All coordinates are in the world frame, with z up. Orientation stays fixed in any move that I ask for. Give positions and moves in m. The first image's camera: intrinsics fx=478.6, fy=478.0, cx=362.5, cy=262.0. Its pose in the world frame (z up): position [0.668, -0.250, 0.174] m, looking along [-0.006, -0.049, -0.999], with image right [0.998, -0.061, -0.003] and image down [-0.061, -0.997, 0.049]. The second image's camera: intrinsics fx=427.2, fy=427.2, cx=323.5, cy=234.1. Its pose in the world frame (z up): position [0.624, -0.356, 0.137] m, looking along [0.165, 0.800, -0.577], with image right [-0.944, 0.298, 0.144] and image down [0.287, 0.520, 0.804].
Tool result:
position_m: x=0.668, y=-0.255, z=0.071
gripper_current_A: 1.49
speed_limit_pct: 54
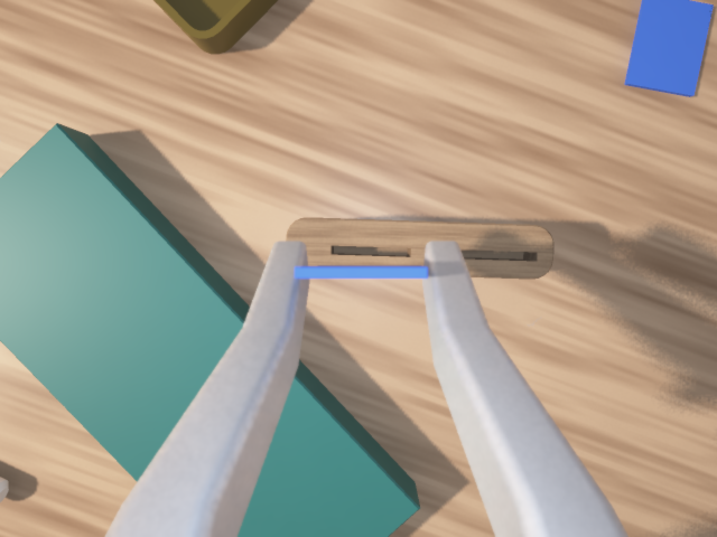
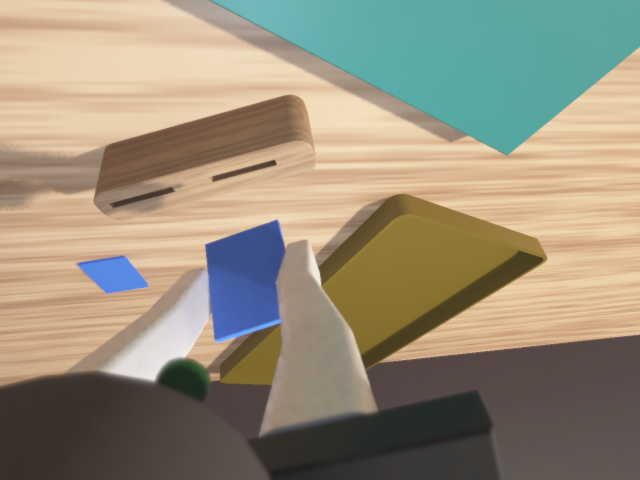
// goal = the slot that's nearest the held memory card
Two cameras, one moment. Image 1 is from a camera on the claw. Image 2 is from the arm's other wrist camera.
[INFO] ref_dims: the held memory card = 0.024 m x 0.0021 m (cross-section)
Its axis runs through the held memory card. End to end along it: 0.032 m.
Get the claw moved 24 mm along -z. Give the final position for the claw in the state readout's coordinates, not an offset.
x=0.668, y=-0.255, z=0.047
